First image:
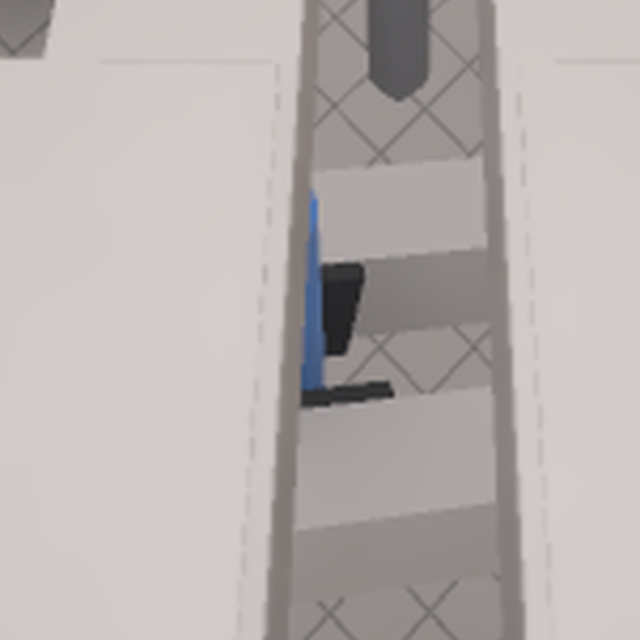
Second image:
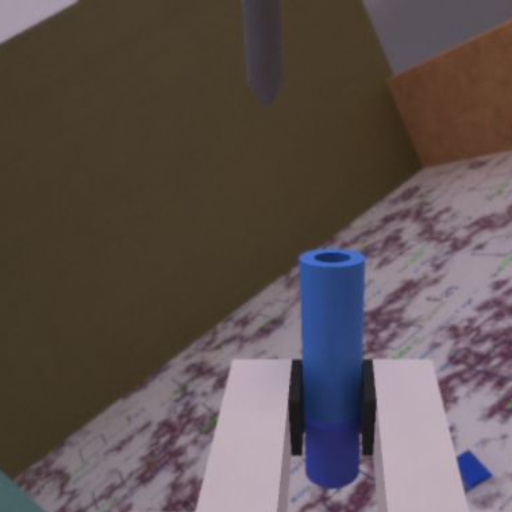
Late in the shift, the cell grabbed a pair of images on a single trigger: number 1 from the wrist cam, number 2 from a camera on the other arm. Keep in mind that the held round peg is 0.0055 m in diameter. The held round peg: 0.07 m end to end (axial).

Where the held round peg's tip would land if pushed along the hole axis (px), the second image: [275, 277]
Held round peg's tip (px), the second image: [266, 105]
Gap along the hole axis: 27 mm
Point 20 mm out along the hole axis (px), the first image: [243, 85]
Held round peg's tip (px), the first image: [398, 95]
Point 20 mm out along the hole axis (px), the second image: [332, 147]

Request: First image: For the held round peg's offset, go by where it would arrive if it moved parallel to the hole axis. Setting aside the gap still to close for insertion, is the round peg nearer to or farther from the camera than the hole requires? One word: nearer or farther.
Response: nearer

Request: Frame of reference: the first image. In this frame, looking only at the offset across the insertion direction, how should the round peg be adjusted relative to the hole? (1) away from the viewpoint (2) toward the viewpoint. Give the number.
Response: 1
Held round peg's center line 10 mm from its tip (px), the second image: [262, 28]
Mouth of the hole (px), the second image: [332, 257]

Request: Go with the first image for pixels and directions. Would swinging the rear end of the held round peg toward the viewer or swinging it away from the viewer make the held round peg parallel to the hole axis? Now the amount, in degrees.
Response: 0°
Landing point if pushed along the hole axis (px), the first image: [397, 271]
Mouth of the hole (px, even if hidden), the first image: [253, 211]
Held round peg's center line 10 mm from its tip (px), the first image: [398, 20]

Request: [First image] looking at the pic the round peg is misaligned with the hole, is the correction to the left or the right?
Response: to the left

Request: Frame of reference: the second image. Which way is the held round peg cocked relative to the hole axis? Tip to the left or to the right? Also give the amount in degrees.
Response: 0°

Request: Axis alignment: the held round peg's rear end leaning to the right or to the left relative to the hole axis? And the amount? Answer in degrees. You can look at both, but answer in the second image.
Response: 0°
